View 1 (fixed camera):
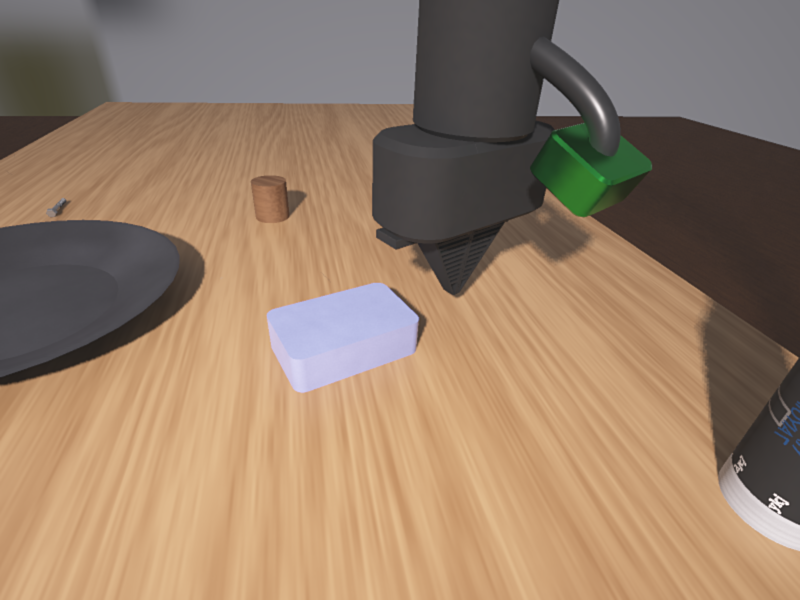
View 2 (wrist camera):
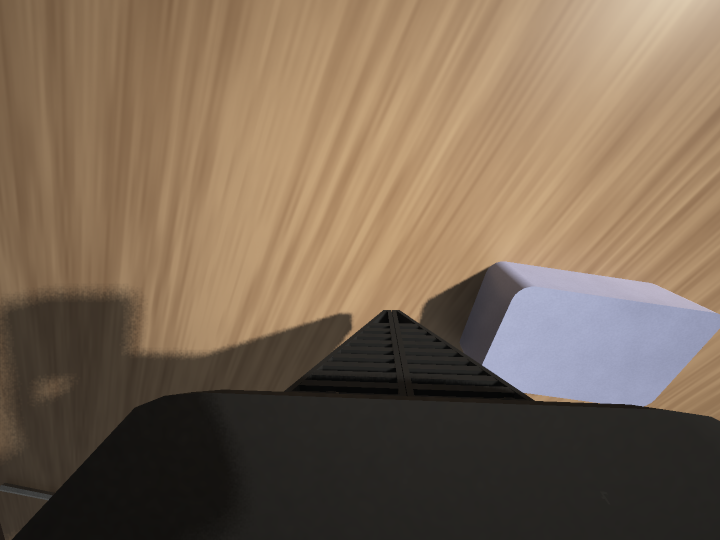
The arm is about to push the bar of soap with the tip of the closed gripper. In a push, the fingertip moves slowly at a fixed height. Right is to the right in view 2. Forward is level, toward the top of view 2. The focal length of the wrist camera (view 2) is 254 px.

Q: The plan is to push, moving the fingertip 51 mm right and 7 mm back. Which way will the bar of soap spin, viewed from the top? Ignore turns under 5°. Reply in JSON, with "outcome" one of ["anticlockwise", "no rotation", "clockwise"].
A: {"outcome": "no rotation"}

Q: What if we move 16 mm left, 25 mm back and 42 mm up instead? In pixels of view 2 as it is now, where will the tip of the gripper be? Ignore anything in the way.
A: (349, 453)

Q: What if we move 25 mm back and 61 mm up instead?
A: (402, 529)

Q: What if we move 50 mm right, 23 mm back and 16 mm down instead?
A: (481, 339)

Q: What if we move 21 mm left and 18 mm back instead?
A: (345, 349)

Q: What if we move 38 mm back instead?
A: (386, 381)

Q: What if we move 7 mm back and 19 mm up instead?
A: (393, 364)
